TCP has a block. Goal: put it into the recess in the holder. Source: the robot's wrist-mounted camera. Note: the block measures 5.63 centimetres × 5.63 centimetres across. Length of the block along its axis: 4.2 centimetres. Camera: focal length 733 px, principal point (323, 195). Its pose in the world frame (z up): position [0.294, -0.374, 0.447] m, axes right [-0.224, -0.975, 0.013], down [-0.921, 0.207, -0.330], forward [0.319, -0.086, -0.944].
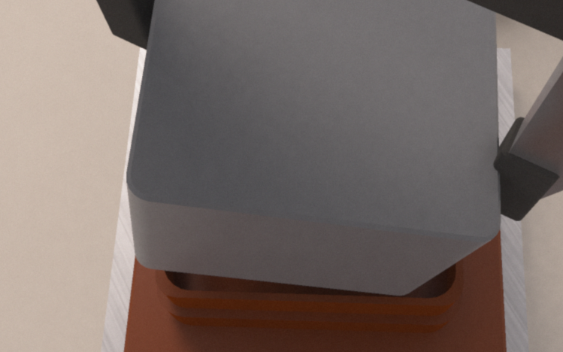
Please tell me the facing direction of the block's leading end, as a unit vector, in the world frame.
[0.04, 0.19, -0.98]
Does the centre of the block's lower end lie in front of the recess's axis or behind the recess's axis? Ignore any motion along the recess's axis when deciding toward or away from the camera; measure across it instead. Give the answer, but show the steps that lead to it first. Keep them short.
Leading end at (289, 152), recess at (314, 157)
Gap along the axis ≈ 6.3 mm
Pushed straight in, it lands at (289, 163)
Its miss has a component of 5.4 px toward the viewer
Scale that way ≈ 4.25 px/mm
Offset = 5.4 / 4.25 = 1.3 mm
Answer: in front
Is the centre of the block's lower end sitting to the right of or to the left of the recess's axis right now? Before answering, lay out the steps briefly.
Leading end at (289, 152), recess at (314, 157)
Gap along the axis ≈ 6.3 mm
Pushed straight in, it lands at (289, 163)
Its miss has a component of 24.3 px to the left
Scale that way ≈ 4.58 px/mm
Offset = 24.3 / 4.58 = 5.3 mm
Answer: left
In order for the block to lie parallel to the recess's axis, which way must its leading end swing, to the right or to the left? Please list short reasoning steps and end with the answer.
Leading end at (289, 152)
30 mm back along its center line: (317, 86)
If it were straight, that would be at (283, 84)
The difference has a component of 34.0 px to the right
At about 5.82 px/mm, that's 34.0 / 5.82 = 5.8 mm
Its upper end leans asin(5.8 / 30) = 11° that way, so its leading end points to the left
Answer: right
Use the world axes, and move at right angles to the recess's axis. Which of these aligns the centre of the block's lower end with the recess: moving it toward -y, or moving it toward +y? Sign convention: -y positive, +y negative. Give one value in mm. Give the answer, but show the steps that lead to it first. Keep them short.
Move to the right ≈ 5.3 mm, along [-0.18, -0.98, 0.00]
Move away from the viewer ≈ 1.3 mm, along [0.98, -0.18, 0.00]
y: 5.3 × -0.98 + 1.3 × -0.18 = -5.4 mm
Answer: 5.4
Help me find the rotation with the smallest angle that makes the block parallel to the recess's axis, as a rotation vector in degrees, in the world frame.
[-11, 2, 0]
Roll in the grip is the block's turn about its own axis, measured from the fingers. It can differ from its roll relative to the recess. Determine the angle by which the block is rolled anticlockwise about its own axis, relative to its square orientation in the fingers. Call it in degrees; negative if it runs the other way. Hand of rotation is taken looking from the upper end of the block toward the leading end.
23
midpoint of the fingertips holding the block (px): (315, 109)
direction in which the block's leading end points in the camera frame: [-0.21, 0.33, 0.92]
